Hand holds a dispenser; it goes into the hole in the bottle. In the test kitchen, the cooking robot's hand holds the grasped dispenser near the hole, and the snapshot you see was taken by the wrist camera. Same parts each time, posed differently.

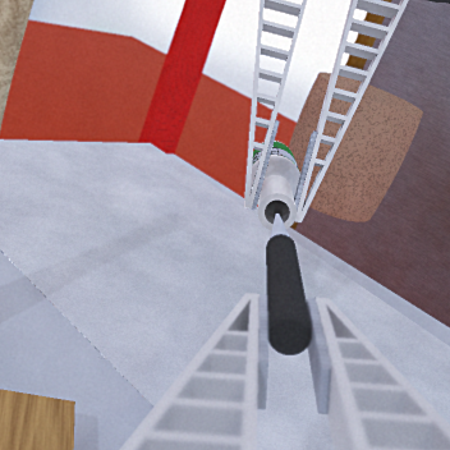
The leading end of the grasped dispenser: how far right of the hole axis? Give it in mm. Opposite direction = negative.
0.0
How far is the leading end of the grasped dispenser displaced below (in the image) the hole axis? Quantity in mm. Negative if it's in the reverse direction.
0.0
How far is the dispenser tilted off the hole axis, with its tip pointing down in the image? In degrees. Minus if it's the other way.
0
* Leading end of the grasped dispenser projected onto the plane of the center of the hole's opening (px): [277, 212]
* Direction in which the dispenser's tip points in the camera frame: [0.07, -0.14, 0.99]

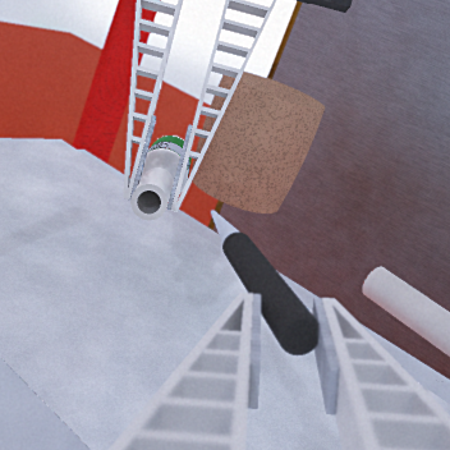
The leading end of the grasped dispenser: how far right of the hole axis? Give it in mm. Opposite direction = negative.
26.2
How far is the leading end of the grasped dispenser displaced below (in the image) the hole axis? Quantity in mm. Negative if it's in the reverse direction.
-0.2
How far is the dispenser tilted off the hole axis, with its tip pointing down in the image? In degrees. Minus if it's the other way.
0
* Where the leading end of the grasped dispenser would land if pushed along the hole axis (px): [212, 201]
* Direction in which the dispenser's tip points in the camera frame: [-0.14, -0.15, 0.98]

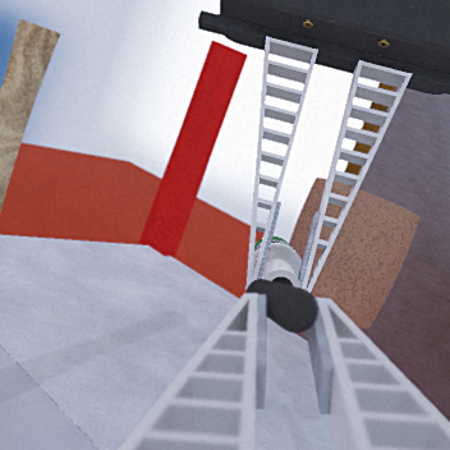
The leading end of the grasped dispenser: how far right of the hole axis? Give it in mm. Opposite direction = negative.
-13.0
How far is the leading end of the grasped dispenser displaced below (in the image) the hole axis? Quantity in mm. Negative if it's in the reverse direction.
-0.8
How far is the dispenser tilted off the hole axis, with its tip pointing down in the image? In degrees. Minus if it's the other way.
4
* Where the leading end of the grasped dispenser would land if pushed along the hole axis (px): [247, 287]
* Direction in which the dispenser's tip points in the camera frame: [-0.03, 0.12, 0.99]

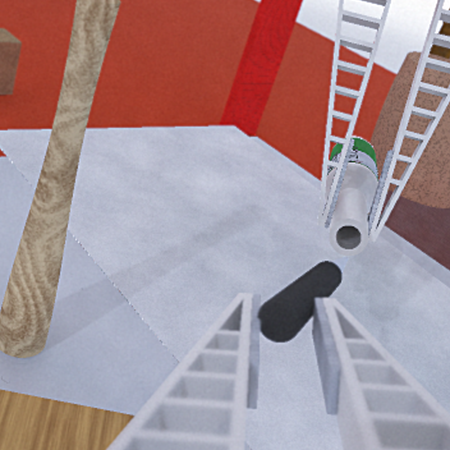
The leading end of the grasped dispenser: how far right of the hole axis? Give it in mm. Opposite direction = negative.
-0.4
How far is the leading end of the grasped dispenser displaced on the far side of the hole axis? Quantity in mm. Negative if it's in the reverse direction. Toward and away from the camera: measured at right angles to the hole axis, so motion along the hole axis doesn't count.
4.8
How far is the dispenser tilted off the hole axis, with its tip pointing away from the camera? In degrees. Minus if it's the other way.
12
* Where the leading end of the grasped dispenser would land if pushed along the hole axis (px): [346, 249]
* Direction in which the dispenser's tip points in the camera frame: [0.29, 0.01, 0.96]

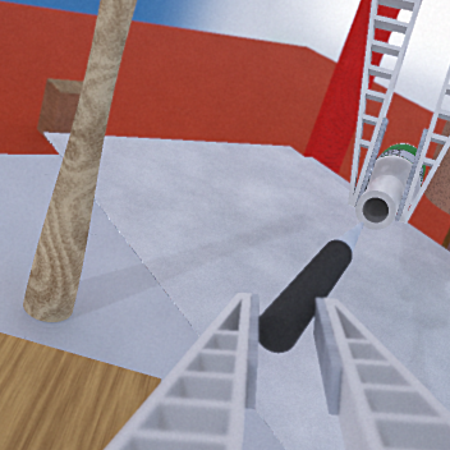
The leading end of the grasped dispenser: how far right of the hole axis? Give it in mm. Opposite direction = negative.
-4.2
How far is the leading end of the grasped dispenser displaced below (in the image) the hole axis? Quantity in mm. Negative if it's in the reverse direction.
4.0
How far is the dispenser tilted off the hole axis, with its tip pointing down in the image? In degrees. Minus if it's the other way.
0
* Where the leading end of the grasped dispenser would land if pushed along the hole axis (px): [364, 219]
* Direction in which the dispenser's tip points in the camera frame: [0.34, -0.12, 0.94]

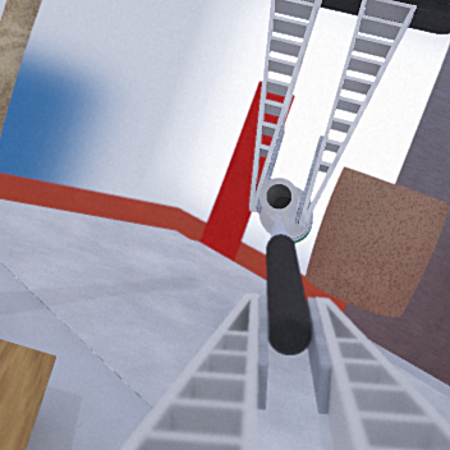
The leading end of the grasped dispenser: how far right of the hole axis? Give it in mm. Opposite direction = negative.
-0.5
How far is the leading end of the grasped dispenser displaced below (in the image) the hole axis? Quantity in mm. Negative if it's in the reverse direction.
7.5
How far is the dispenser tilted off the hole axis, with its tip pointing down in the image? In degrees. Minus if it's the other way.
-15
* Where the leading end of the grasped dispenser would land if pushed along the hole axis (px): [277, 215]
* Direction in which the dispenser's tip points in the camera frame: [0.07, -0.14, 0.99]

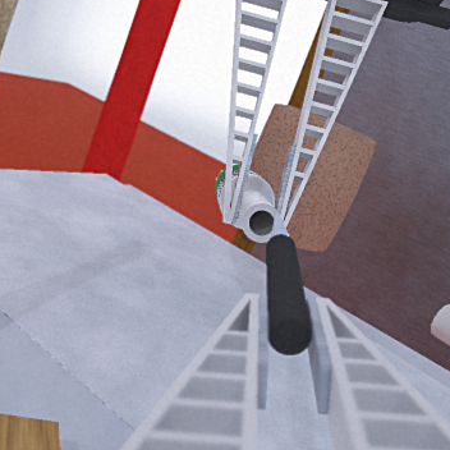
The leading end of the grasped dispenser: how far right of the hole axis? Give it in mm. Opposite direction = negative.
5.9
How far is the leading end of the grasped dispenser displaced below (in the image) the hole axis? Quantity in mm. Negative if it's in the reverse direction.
-3.1
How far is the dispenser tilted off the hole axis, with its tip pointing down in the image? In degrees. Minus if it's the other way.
-4
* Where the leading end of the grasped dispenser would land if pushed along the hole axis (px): [277, 215]
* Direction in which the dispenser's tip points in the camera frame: [0.07, -0.14, 0.99]

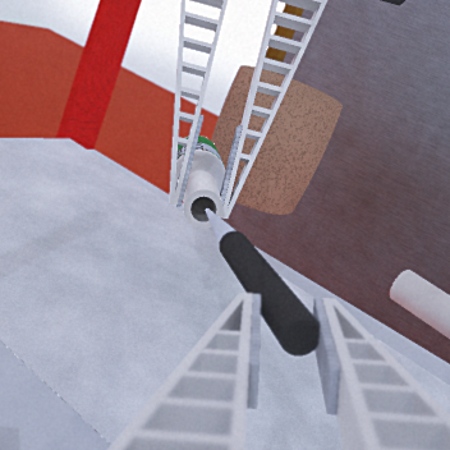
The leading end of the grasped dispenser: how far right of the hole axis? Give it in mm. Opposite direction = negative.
1.4
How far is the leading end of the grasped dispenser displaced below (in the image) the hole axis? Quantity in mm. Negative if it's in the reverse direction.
0.1
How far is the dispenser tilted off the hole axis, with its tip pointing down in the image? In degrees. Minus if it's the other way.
-1
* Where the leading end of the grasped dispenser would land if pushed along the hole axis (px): [207, 209]
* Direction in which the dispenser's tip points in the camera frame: [-0.16, -0.16, 0.97]
